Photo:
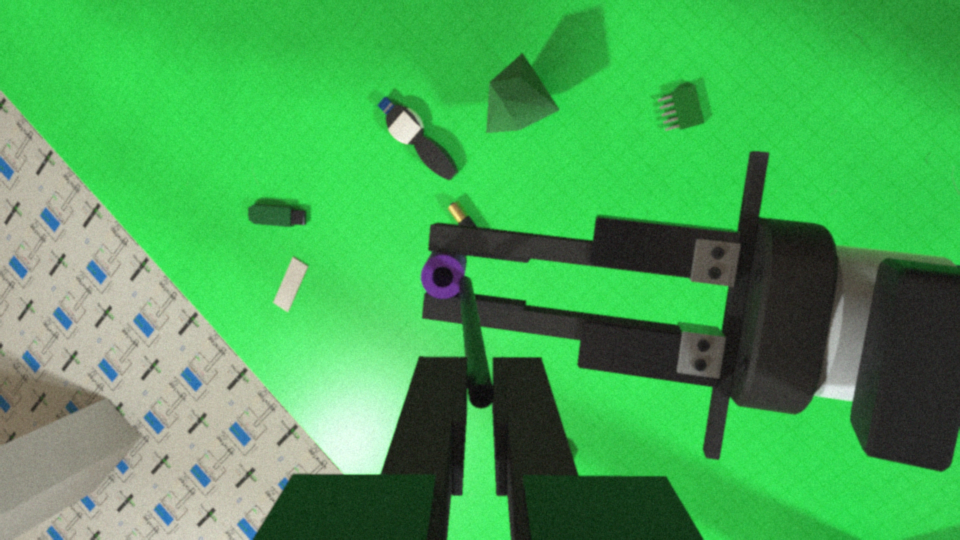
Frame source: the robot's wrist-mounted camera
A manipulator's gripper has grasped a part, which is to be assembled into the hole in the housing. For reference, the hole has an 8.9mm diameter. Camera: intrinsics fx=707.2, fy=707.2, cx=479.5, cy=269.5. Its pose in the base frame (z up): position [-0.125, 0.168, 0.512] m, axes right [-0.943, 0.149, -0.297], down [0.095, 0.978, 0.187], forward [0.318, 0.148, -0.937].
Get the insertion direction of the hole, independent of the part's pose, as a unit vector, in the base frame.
[0.30, 0.00, -0.95]

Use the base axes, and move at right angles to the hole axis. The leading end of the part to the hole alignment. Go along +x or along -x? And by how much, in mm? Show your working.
Move right ≈ -9.4 mm, along [-0.94, 0.15, -0.29]
Move down in the image ≈ -2.3 mm, along [0.14, 0.99, 0.05]
x: -9.4 × -0.94 + -2.3 × 0.14 = 8.5 mm
Answer: +x, 8.5 mm

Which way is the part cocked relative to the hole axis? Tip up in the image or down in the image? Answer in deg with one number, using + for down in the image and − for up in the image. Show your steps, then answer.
Tip at (465, 282)
50 mm back along its center line: (468, 308)
If it were straight, that would be at (462, 306)
The difference has a component of 1.5 px down in the image
At about 2.89 px/mm, that's 1.5 / 2.89 = 0.5 mm
Its rear end leans asin(0.5 / 50) = 1° that way, so its tip points up in the image
Answer: -1

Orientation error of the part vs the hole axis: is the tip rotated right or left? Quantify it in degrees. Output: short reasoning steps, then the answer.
Tip at (465, 282)
50 mm back along its center line: (468, 308)
If it were straight, that would be at (462, 306)
The difference has a component of 6.9 px right
At about 2.94 px/mm, that's 6.9 / 2.94 = 2.3 mm
Its rear end leans asin(2.3 / 50) = 3° that way, so its tip points left
Answer: Left, 3 degrees

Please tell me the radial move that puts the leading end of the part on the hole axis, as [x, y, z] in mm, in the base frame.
[8.5, -3.7, 2.6]

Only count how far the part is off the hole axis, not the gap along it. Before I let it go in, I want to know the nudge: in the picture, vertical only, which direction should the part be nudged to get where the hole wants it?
Up

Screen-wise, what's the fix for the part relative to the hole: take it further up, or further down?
Take it further up on the screen.

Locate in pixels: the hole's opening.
(442, 277)

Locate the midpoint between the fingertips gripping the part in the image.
(479, 384)

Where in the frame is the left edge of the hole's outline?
(431, 277)

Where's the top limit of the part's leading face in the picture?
(465, 276)

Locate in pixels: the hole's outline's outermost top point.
(442, 266)

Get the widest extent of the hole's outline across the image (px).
22 px

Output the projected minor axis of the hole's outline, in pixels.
21 px

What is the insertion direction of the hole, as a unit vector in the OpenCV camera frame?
[0.00, -0.15, 0.99]

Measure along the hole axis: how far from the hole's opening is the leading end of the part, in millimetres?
Hard to tell from nearly end-on: roughly 0 to 9 mm. A side view would help.

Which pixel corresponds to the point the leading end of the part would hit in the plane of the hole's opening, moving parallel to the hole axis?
(465, 282)
